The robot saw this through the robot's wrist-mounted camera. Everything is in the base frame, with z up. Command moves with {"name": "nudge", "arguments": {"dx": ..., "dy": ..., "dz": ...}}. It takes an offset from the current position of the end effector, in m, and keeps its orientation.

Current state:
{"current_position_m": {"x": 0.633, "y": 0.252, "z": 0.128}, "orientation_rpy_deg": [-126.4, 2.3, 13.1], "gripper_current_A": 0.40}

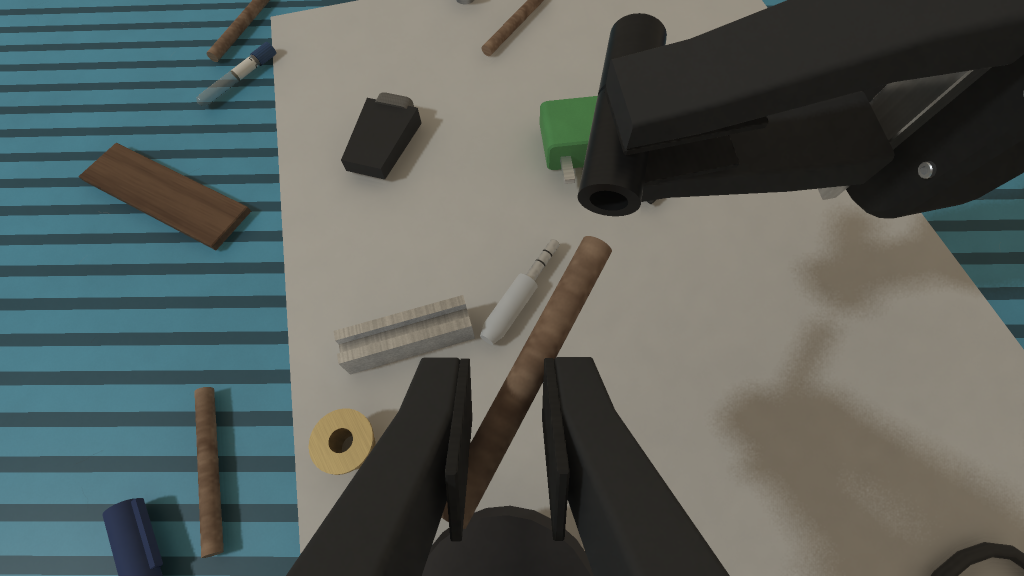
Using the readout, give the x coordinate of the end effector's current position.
0.633
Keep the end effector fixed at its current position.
{"name": "nudge", "arguments": {"dx": 0.000, "dy": 0.000, "dz": 0.000}}
